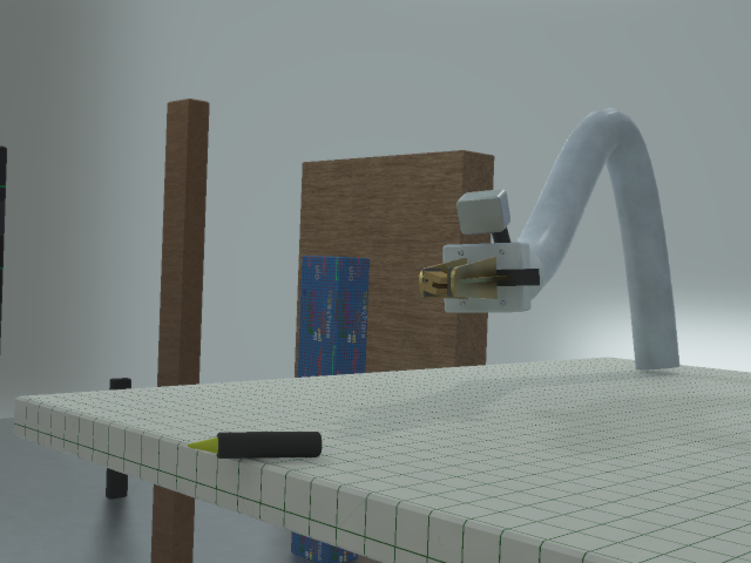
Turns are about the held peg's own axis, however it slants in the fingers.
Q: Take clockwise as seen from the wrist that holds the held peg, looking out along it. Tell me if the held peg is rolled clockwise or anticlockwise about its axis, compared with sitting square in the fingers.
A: Anticlockwise
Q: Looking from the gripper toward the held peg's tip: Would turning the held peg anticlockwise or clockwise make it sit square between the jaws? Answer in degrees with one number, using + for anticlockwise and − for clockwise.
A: -21
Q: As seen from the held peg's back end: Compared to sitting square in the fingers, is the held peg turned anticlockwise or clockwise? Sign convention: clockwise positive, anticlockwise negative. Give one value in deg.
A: -21
